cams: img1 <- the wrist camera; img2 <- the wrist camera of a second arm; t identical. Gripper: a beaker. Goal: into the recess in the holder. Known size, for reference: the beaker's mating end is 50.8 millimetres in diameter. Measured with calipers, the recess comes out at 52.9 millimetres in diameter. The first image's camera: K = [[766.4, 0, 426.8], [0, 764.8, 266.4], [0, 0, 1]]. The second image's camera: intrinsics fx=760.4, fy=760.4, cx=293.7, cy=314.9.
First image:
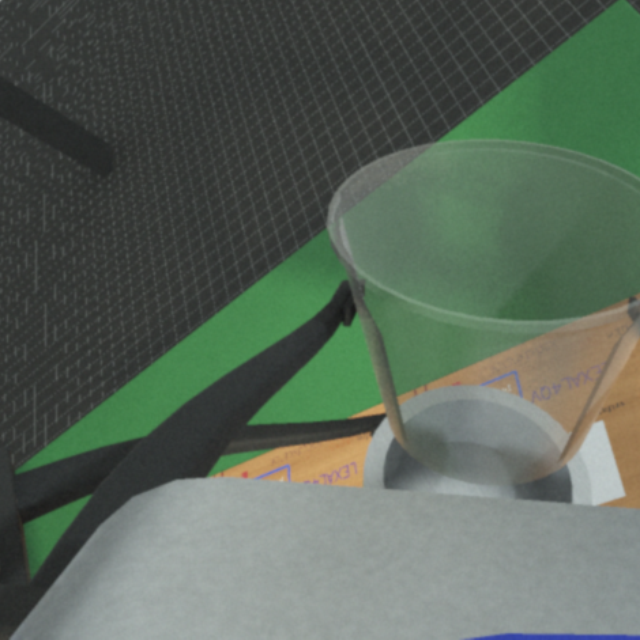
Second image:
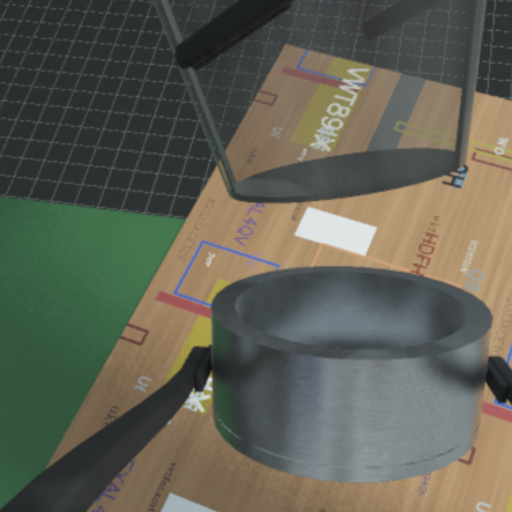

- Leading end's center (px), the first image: (486, 405)
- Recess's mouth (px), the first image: (478, 476)
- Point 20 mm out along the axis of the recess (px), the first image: (489, 434)
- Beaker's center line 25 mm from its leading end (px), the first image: (494, 328)
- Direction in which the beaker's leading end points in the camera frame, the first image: [-0.03, 0.83, 0.56]
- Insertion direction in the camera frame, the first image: [-0.10, 0.73, 0.68]
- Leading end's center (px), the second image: (345, 174)
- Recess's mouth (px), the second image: (350, 305)
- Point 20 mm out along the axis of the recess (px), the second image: (354, 219)
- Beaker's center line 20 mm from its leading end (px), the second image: (333, 78)
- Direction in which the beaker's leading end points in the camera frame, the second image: [0.15, 0.93, 0.33]
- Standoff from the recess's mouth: 29.9 mm
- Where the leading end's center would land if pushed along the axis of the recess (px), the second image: (339, 306)
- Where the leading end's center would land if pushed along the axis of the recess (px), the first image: (470, 470)
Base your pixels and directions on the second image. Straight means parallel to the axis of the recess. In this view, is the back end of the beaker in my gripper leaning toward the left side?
Yes
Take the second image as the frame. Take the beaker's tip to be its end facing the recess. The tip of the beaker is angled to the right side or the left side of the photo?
It is angled to the right side.
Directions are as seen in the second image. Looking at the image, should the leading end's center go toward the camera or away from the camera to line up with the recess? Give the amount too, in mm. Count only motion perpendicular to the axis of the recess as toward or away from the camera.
1.3 mm away
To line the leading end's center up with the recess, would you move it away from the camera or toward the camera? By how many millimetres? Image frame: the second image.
1.3 mm away
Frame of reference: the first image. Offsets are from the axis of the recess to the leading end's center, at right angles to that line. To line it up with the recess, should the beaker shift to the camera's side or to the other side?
the camera's side
